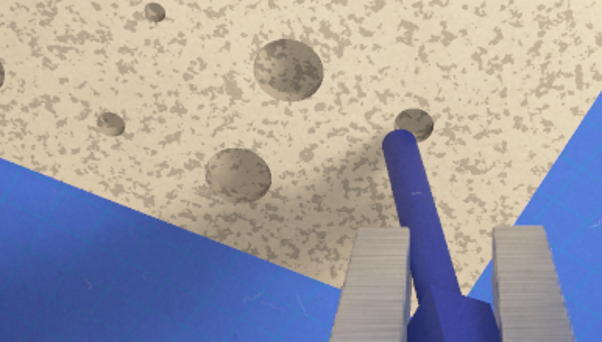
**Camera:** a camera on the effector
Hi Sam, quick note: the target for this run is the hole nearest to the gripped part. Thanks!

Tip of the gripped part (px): (399, 144)
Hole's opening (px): (413, 125)
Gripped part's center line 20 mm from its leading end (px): (417, 215)
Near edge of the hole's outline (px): (414, 108)
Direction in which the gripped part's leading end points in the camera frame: [-0.18, -0.49, 0.85]
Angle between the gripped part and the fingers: 10 degrees
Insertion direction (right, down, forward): [-0.01, -0.51, 0.86]
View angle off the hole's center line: 29 degrees
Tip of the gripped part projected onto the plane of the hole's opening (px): (399, 139)

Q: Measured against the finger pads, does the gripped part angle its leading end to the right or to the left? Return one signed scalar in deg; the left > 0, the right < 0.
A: 9

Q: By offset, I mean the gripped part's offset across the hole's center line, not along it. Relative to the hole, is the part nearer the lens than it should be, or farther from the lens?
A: Farther

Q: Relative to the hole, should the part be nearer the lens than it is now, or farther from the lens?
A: Nearer

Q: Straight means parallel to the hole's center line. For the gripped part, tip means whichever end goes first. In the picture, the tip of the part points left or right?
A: left

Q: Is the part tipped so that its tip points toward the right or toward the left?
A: Its tip points toward the left.

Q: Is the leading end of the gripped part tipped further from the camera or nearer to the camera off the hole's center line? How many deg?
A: 2 degrees further
